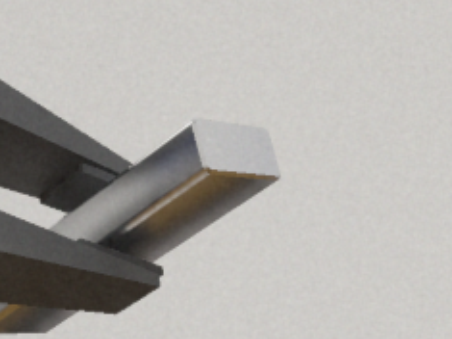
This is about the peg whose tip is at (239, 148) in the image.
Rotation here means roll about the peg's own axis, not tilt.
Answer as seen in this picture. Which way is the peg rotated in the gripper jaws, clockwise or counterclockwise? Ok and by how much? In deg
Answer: Counterclockwise, 16 degrees
